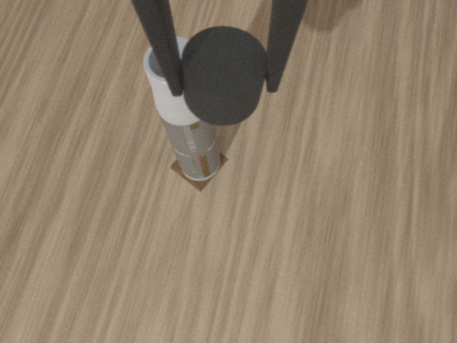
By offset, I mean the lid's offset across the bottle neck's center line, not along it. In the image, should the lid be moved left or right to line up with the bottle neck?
Left
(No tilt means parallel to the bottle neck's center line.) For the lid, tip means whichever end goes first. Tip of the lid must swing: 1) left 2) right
2
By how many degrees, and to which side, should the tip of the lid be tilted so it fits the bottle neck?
6° to the right
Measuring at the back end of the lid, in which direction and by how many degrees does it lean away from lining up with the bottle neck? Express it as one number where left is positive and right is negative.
-6°
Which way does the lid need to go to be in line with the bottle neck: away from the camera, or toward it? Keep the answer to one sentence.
It needs to go away from the camera.
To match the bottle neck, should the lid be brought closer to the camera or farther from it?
Farther
